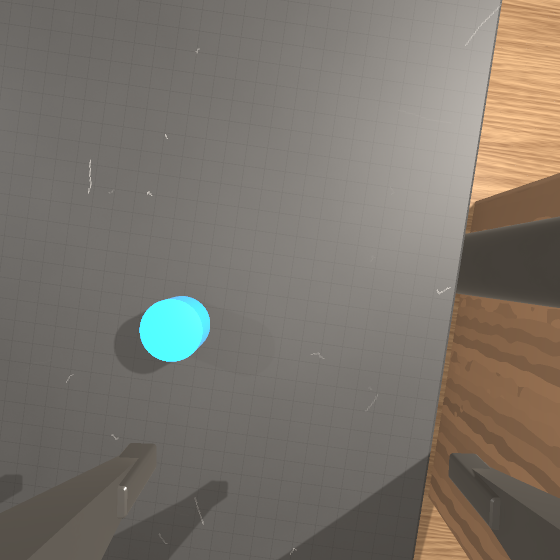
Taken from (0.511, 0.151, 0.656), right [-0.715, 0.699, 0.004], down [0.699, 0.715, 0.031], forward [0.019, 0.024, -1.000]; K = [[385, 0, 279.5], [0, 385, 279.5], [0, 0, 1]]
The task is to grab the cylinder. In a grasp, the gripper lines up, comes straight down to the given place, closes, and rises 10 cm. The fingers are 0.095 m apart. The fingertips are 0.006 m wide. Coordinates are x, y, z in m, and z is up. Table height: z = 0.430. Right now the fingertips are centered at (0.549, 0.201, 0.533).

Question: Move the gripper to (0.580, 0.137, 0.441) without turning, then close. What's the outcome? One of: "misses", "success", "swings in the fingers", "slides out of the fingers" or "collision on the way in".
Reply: success

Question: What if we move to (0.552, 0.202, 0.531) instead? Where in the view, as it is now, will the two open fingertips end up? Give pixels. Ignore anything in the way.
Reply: (154, 460) and (442, 469)

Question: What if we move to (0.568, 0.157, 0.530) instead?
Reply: (22, 397) and (310, 406)
